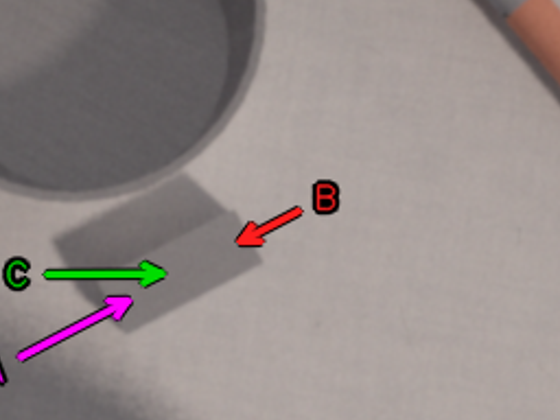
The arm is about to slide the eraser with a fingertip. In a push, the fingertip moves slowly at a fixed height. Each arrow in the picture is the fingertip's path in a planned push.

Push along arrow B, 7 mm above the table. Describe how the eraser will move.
It slides along with almost no turn.
